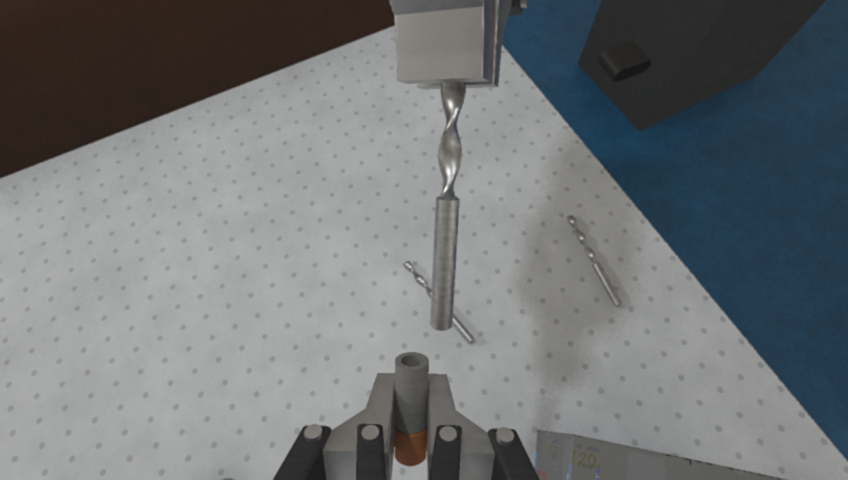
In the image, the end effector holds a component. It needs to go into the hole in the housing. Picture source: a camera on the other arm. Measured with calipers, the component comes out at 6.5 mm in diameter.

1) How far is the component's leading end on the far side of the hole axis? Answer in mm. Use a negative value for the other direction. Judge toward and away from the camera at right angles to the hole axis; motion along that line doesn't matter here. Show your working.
Leading end at [441, 327], hole at [411, 360]
Gap along the axis ≈ 13.9 mm
Pushed straight in, it lands at [439, 370]
Its miss has a component of 9.5 px towards the camera
Scale that way ≈ 1.77 px/mm
Offset = 9.5 / 1.77 = 5.4 mm
So: -5.4
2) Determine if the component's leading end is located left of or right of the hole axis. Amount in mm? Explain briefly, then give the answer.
Leading end at [441, 327], hole at [411, 360]
Gap along the axis ≈ 13.9 mm
Pushed straight in, it lands at [439, 370]
Its miss has a component of 28.0 px right
Scale that way ≈ 3.33 px/mm
Offset = 28.0 / 3.33 = 8.4 mm
So: right, 8.4 mm
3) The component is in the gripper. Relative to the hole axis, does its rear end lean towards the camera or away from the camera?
away
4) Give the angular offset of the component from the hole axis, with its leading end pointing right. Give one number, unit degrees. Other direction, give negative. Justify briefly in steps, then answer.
Leading end at [441, 327]
50 mm back along its center line: [450, 148]
If it were straight, that would be at [446, 148]
The difference has a component of 3.7 px right
At about 3.85 px/mm, that's 3.7 / 3.85 = 1.0 mm
Its rear end leans asin(1.0 / 50) = 1° that way, so its leading end points left
So: -1
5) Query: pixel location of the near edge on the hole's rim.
[411, 366]
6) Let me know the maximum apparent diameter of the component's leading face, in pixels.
18 px
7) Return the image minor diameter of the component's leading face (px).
7 px
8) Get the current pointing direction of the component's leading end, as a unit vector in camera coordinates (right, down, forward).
[-0.04, 0.98, 0.20]
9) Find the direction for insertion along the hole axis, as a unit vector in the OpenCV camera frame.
[-0.02, 0.97, 0.23]
